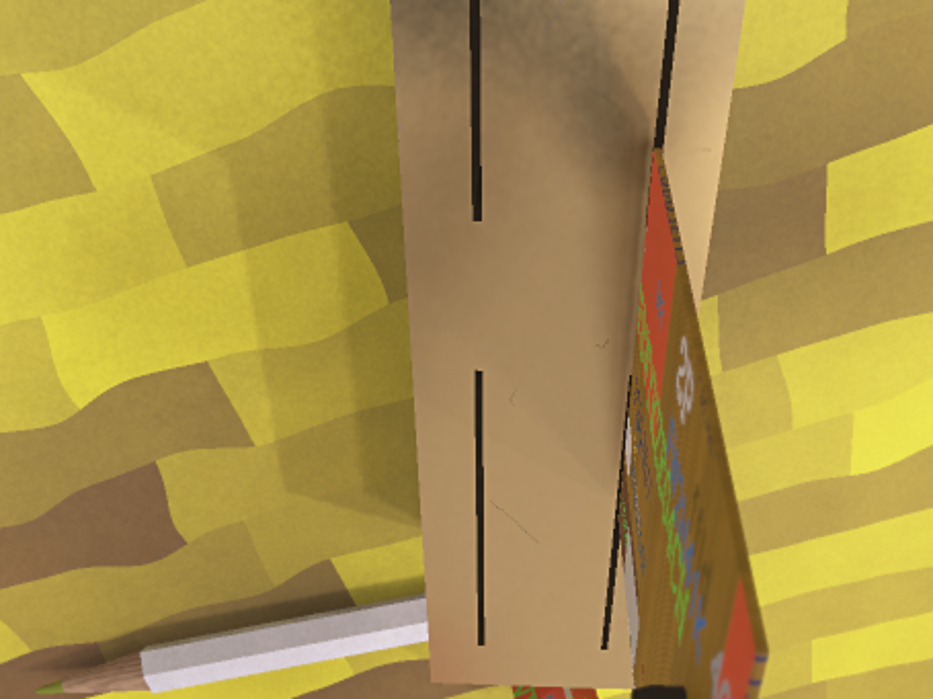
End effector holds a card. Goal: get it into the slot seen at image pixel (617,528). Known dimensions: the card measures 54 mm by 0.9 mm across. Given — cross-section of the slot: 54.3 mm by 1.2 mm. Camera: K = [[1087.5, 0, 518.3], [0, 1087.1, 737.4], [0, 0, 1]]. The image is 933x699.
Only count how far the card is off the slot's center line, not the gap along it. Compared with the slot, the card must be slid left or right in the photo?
Left
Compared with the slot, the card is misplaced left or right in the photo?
Right
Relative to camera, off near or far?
Near
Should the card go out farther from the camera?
Yes
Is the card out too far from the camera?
No
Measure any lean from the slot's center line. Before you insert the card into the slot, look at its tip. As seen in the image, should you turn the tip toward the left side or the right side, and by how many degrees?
The right side, 2 degrees
